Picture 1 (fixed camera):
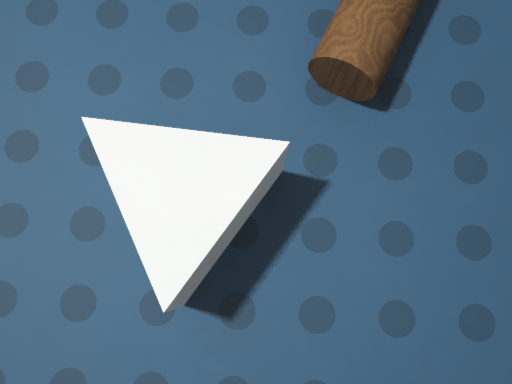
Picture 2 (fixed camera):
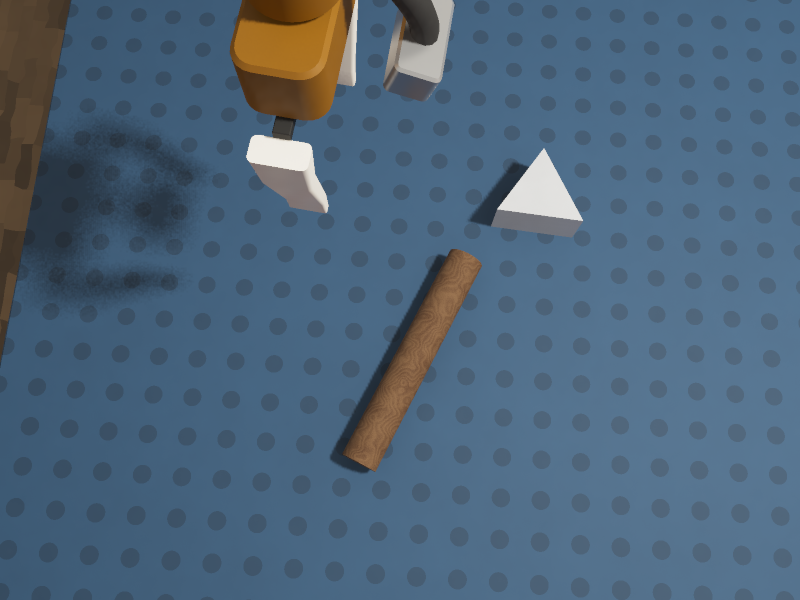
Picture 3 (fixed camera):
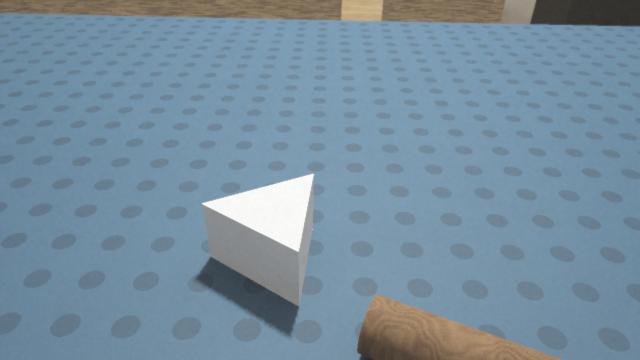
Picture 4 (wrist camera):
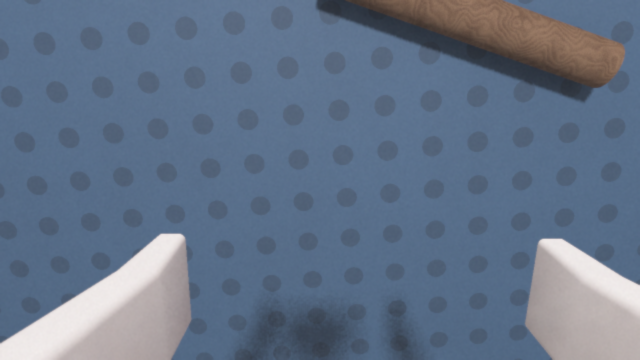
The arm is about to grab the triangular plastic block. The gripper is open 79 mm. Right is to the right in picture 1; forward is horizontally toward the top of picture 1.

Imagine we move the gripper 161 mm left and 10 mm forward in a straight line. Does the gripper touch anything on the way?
No
